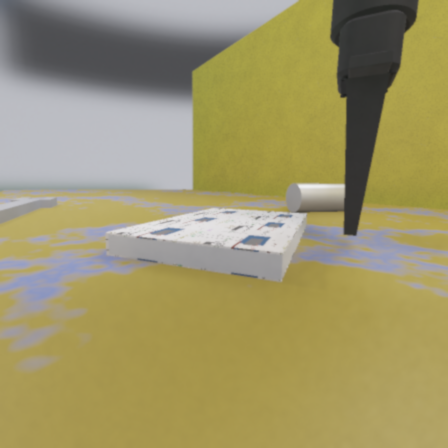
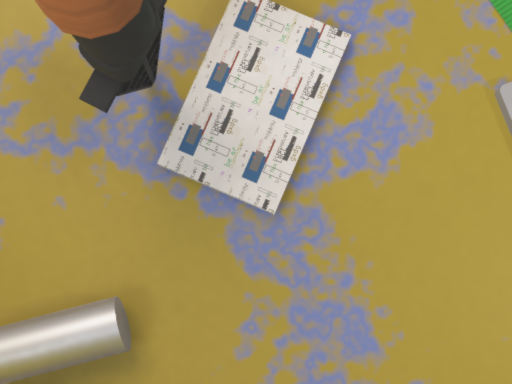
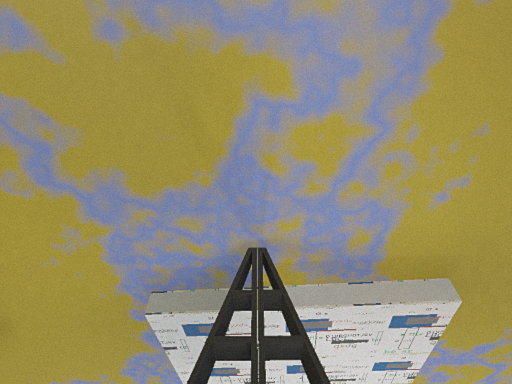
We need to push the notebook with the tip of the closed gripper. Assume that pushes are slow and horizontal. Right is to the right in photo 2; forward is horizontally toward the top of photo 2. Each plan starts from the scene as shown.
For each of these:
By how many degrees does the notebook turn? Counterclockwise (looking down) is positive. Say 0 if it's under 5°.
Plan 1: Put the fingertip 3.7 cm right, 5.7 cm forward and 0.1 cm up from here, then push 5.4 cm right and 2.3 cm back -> -20
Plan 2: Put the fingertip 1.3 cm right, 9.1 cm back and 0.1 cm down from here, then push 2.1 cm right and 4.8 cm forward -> -10
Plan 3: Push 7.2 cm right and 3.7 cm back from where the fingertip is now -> 20
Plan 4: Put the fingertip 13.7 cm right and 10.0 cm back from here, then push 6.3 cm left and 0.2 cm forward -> -15
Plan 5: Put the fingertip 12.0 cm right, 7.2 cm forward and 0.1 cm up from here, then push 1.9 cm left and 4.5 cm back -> 0
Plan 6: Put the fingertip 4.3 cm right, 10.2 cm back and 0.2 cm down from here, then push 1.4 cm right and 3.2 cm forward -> 0
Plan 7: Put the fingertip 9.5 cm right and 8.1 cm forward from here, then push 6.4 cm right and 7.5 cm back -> -20
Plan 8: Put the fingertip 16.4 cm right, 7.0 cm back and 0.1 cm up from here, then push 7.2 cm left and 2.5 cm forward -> -13
